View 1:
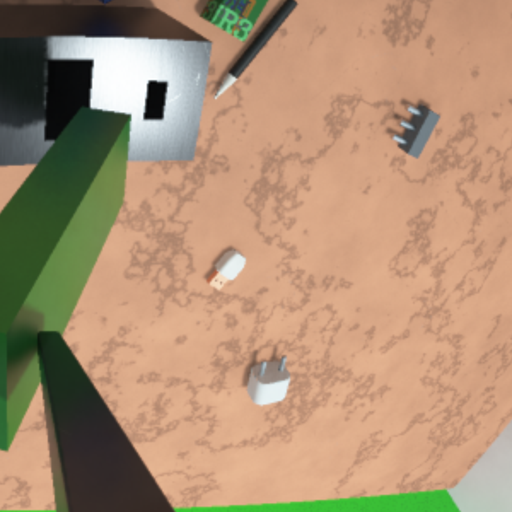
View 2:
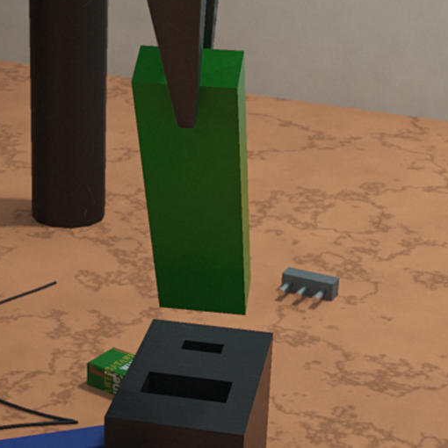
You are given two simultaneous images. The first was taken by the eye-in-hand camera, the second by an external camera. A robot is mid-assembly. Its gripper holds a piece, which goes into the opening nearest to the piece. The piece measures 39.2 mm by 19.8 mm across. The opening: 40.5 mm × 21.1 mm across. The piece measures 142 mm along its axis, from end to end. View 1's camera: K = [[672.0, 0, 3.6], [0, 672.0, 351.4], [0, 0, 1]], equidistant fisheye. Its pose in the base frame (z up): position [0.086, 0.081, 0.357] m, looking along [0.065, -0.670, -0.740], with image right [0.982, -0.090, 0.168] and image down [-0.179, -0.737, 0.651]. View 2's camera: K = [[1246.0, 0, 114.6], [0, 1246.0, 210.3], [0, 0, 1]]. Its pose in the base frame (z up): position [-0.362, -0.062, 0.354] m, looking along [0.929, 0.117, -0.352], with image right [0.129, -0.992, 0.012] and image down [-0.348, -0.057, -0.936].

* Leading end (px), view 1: [103, 155]
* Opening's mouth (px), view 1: [68, 100]
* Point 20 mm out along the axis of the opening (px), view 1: [80, 116]
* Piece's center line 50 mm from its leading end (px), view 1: [71, 210]
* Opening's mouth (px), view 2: [186, 386]
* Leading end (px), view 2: [205, 293]
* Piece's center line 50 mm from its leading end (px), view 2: [199, 223]
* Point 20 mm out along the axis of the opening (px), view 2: [188, 348]
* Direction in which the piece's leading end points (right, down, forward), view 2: [0.10, 0.64, 0.76]
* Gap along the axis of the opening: 47.3 mm
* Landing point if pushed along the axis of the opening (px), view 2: [201, 385]
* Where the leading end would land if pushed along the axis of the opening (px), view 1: [73, 113]
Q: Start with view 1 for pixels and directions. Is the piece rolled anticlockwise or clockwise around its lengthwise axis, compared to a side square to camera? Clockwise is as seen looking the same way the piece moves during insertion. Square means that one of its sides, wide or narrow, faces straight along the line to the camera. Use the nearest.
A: Anticlockwise
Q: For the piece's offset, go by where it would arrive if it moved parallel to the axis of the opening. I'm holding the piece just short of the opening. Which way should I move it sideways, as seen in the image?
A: Left.
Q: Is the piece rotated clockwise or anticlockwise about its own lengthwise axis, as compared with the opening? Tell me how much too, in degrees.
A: Anticlockwise, 2°
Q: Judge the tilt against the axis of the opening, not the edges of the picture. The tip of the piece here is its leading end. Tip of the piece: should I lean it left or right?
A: Left.
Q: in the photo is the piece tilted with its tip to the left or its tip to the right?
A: right
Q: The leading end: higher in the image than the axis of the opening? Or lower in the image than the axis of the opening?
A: Lower
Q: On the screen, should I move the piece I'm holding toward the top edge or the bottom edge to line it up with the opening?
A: top
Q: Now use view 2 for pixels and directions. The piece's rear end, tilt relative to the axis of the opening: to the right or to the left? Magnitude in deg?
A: Left, 4°
